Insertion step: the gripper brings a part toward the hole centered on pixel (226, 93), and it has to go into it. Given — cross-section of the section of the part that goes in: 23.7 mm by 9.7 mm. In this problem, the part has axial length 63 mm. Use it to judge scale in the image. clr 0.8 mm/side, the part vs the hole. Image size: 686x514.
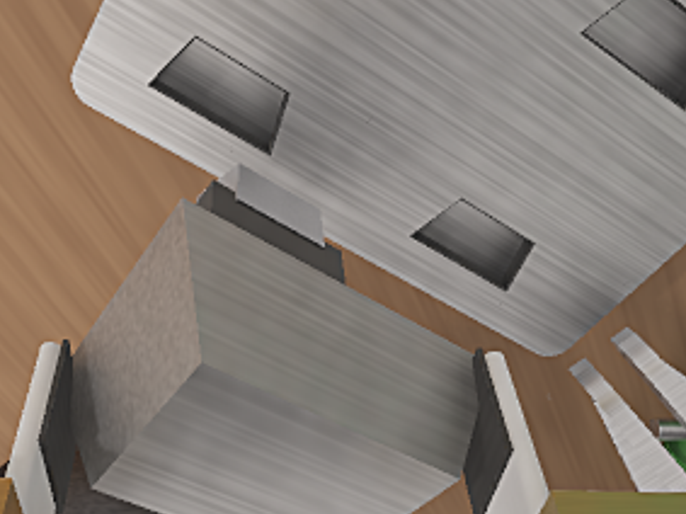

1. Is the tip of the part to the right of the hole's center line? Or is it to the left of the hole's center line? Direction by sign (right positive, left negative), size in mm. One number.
7.4
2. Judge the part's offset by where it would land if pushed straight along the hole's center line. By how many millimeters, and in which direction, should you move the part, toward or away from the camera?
16.1 mm toward the camera
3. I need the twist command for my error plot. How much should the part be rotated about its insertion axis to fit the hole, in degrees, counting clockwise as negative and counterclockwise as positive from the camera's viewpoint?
2°
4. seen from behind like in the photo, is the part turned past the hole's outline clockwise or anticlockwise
clockwise
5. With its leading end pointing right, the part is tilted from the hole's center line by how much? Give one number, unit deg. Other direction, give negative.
0
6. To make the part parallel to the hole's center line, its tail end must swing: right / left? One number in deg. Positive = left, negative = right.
0
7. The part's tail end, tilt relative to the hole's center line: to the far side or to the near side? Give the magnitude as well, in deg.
Far side, 7°
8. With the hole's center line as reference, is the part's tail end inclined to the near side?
No
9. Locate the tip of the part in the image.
(265, 204)
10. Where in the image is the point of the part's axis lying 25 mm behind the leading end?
(267, 290)
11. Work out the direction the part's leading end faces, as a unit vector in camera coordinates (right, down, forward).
[0.02, -0.71, 0.70]
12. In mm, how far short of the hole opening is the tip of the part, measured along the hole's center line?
12.3 mm
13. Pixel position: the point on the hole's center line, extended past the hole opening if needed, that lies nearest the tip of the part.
(225, 118)
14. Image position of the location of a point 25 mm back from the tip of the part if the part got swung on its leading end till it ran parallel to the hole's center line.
(267, 276)
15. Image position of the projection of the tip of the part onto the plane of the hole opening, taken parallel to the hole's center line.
(264, 175)
